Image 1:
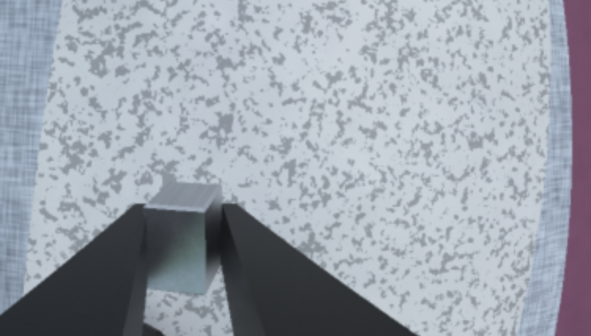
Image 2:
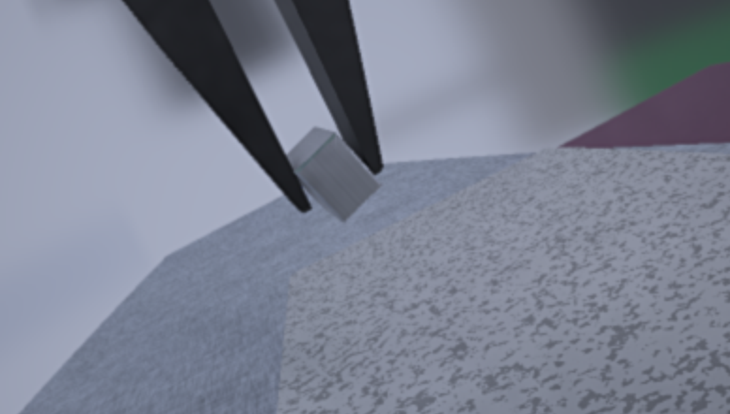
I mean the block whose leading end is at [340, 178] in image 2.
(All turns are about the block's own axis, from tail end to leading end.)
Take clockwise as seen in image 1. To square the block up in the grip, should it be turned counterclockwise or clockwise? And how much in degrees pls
Counterclockwise, 17°

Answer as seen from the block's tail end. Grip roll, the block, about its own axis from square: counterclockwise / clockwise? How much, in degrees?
Clockwise, 17°

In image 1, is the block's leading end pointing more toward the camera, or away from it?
Away

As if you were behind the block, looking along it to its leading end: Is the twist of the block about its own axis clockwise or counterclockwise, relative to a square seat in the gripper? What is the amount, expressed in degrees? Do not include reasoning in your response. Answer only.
Clockwise, 17°
